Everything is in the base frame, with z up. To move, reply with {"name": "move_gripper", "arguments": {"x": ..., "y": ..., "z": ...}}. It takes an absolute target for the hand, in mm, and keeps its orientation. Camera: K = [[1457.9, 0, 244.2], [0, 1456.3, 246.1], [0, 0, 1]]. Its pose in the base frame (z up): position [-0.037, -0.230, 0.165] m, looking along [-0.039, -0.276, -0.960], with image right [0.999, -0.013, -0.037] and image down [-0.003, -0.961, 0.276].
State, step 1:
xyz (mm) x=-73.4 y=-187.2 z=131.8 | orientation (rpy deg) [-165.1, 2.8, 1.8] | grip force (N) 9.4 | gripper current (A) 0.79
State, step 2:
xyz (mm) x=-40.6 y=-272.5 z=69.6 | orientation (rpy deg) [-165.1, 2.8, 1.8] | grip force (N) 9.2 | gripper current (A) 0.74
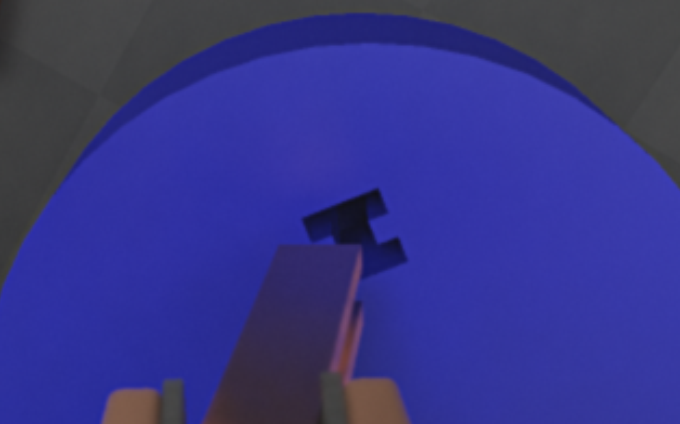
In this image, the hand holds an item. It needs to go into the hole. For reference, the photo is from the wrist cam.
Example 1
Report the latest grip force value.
9.2 N
